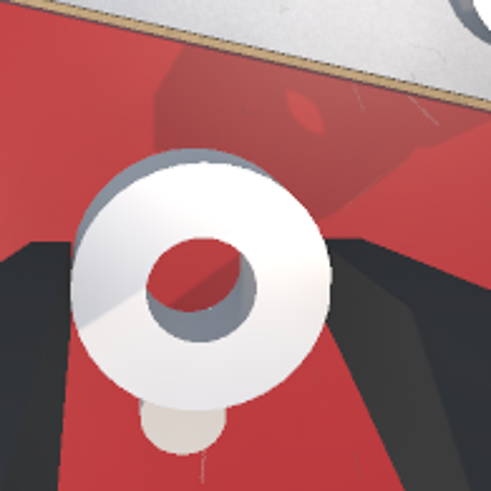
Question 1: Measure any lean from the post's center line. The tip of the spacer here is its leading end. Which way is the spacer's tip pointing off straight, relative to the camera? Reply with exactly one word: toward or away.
away
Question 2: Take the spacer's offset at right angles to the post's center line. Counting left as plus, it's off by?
-6.3 mm
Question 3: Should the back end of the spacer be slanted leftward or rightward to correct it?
It should be slanted leftward.
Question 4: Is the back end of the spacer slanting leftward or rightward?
It slants rightward.
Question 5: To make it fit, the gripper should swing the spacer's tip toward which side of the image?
Right
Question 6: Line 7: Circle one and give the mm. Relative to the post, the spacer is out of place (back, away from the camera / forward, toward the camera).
Forward, toward the camera, 27.2 mm
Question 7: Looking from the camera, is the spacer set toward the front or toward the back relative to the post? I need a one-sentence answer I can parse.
It is set toward the front.
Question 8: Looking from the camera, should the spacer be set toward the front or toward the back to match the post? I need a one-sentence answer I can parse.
It should be set toward the back.
